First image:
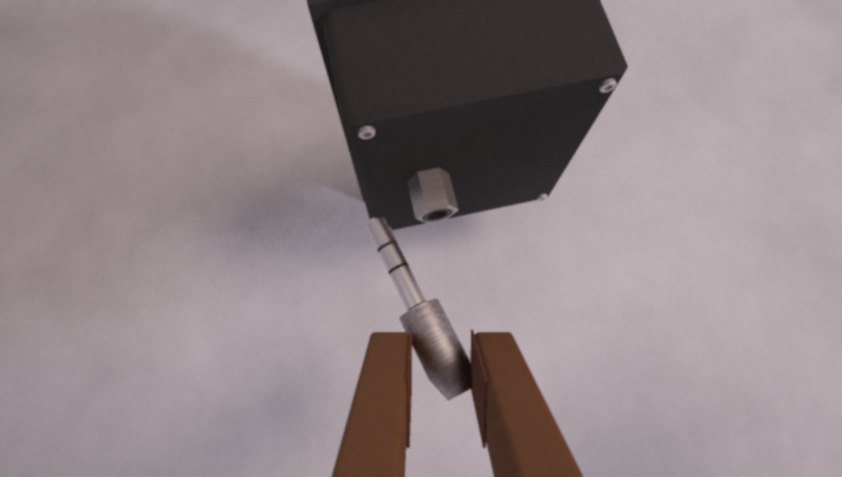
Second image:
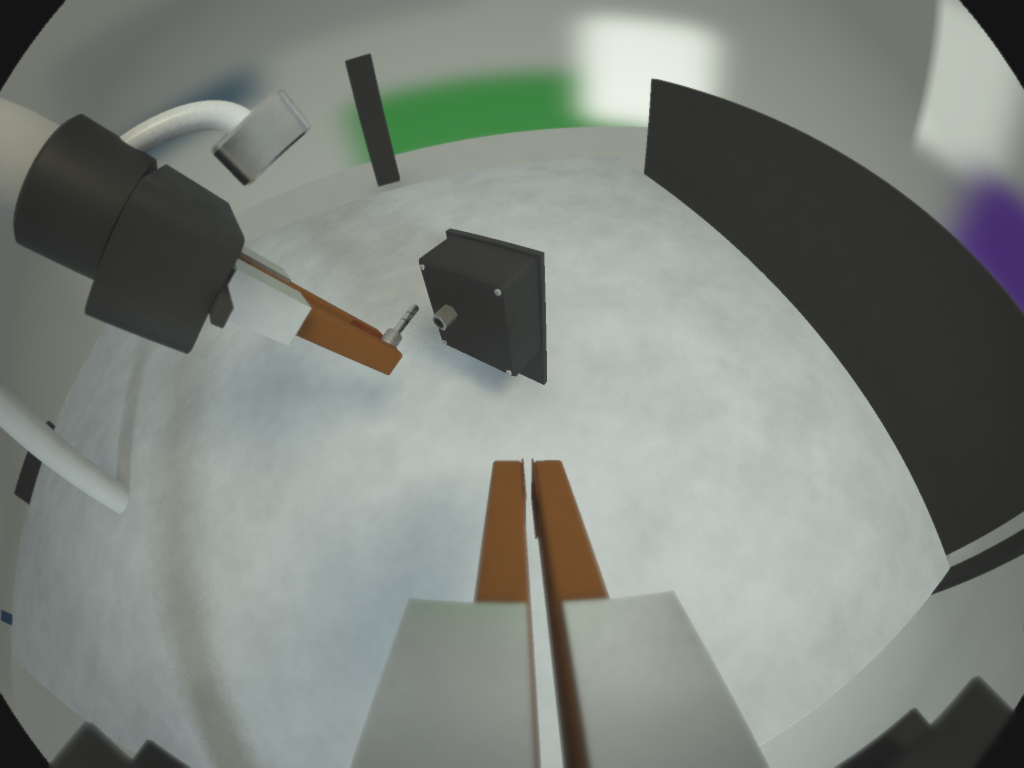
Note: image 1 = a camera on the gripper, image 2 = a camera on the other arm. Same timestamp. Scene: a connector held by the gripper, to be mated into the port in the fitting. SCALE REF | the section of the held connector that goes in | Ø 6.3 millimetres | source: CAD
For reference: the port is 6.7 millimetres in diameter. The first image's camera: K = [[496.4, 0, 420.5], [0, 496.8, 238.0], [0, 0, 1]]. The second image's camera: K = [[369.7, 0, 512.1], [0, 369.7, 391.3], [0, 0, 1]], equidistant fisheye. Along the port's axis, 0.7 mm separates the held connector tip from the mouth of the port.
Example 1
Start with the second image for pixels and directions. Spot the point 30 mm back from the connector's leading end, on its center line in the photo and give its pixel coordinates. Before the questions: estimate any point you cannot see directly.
(394, 334)
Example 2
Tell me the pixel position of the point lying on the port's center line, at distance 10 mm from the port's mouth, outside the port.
(429, 331)
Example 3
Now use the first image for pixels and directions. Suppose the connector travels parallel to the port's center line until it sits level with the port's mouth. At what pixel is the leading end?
(373, 218)
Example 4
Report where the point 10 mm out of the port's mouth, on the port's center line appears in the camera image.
(444, 244)
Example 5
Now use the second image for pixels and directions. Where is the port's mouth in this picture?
(438, 322)
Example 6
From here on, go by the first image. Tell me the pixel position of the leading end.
(374, 220)
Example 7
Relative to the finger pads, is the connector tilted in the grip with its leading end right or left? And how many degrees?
left, 27°
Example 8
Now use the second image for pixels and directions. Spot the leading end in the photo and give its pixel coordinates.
(415, 306)
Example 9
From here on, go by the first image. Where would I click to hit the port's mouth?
(437, 215)
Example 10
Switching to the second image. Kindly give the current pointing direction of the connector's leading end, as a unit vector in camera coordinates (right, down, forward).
[0.34, -0.77, 0.54]
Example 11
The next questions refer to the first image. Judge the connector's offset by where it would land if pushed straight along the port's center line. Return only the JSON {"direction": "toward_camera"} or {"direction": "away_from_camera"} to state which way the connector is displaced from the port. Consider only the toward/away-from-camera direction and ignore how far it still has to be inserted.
{"direction": "toward_camera"}
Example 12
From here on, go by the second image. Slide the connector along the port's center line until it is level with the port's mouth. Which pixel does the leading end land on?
(416, 306)
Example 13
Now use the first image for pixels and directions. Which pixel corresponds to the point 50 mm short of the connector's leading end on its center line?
(451, 374)
